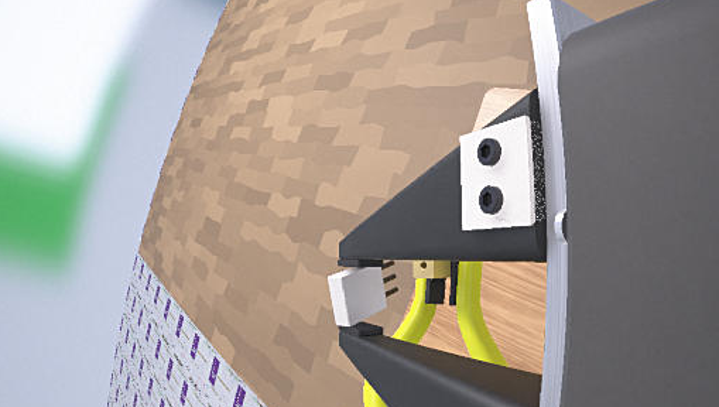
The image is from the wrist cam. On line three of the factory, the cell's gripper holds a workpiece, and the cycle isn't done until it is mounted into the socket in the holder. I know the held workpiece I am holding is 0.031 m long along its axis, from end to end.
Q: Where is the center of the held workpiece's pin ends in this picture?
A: (394, 276)
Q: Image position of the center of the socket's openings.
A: (423, 252)
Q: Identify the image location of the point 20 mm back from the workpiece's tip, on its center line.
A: (360, 292)
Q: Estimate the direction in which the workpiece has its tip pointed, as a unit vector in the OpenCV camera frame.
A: [0.63, -0.23, 0.74]
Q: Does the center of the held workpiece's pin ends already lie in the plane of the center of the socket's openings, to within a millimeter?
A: No
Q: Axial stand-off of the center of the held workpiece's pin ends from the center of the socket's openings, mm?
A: 12 mm
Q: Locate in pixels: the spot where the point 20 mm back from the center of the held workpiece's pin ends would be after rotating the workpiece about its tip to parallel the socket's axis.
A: (354, 278)
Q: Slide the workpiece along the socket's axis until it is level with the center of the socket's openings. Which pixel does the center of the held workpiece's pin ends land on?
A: (415, 275)
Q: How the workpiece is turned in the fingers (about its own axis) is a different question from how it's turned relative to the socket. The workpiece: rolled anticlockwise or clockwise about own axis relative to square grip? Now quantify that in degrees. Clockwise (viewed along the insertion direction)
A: 1° anticlockwise
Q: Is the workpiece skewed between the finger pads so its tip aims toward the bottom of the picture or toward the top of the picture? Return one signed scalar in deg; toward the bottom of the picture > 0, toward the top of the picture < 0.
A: -13
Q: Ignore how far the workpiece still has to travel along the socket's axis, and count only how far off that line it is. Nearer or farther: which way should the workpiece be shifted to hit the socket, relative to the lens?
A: Nearer
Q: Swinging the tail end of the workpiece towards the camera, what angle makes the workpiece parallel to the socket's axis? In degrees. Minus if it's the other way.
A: -6
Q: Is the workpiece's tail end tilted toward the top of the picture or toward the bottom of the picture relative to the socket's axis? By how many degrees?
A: 13° down
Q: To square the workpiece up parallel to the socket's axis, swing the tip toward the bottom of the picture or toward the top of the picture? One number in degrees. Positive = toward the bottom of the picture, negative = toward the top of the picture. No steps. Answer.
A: 13
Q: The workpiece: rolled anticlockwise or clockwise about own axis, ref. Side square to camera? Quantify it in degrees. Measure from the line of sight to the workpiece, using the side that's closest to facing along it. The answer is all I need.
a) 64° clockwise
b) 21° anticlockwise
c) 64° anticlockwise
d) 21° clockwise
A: d
